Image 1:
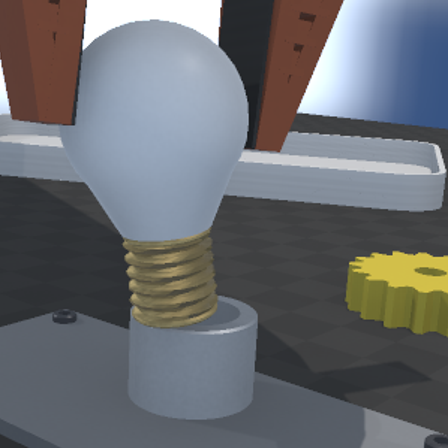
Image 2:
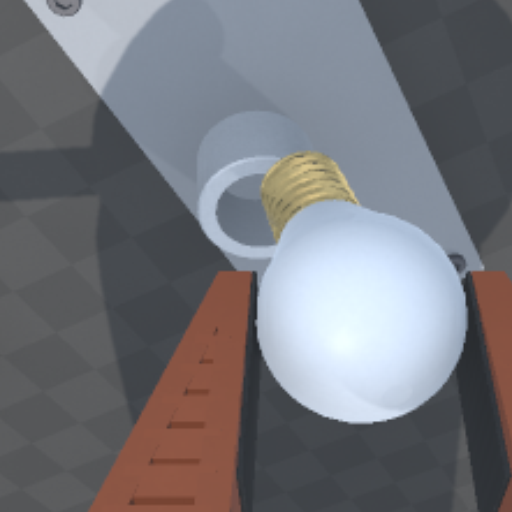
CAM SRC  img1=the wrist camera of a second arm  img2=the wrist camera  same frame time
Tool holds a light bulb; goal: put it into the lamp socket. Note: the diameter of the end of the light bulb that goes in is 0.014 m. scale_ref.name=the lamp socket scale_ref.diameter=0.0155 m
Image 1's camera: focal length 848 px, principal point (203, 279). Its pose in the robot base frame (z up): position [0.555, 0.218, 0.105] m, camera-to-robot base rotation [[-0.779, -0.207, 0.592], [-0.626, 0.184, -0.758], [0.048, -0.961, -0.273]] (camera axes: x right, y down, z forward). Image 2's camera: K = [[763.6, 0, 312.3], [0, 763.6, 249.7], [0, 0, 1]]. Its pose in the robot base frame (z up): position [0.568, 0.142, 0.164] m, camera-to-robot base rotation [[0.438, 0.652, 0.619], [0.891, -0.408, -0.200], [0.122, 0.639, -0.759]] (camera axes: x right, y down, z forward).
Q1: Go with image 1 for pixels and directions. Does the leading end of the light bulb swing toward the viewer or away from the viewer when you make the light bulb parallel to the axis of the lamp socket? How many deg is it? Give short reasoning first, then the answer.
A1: If it were straight, the light bulb would be seen about 72° from end-on
It's seen about 69° from end-on
Its tail end leans 72 - 69 = 3° toward the viewer, so its leading end points away from the viewer
So: Toward, 3°

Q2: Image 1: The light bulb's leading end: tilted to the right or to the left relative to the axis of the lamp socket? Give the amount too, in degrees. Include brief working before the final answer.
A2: Leading end at (175, 312)
30 mm back along its center line: (154, 123)
If it were straight, that would be at (183, 121)
The difference has a component of 28.4 px to the left
At about 6.79 px/mm, that's 28.4 / 6.79 = 4.2 mm
Its tail end leans asin(4.2 / 30) = 8° that way, so its leading end points to the right
So: Right, 8°

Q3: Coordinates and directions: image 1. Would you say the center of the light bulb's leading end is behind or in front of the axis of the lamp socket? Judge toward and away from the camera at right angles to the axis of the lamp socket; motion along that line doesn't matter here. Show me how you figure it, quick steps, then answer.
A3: Image 1: leading end at (175, 312), lamp socket at (194, 310)
Image 2: leading end at (300, 185), lamp socket at (262, 211)
Let g be the gap along the axis, d the offset away from image 1's camera, and s the offset to the right in image 1
s ≈ -3.1 mm
In image 1 it looks -0.4 mm out along the axis: 0.95 g + 0.31 d = -0.4
In image 2 it looks -3.5 mm out along the axis: 0.6 g + 0.71 d - 0.37 s = -3.5
Solving: g = 2.4 mm, d = -8.5 mm
So: In front

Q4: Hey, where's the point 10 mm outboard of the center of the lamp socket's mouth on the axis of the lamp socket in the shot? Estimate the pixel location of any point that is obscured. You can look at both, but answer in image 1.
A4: (197, 253)

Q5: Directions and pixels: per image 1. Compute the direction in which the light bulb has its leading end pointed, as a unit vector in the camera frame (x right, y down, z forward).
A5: [0.09, 0.94, 0.33]

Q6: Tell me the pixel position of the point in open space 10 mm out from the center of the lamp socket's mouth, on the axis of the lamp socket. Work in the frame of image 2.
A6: (266, 249)

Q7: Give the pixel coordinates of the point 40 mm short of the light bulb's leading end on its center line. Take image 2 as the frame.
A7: (384, 367)

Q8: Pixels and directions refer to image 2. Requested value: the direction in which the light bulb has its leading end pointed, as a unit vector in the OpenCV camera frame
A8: [-0.27, -0.62, 0.73]

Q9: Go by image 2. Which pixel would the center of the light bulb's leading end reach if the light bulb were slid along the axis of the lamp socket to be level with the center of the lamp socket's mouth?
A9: (298, 177)

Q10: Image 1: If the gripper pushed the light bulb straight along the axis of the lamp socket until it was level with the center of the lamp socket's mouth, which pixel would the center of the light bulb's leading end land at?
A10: (175, 326)

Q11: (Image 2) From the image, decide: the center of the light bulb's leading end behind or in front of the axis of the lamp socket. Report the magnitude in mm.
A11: In front, 5.8 mm

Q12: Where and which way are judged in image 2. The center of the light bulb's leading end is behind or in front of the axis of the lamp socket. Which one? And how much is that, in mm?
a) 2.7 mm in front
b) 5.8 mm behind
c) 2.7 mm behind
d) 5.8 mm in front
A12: d
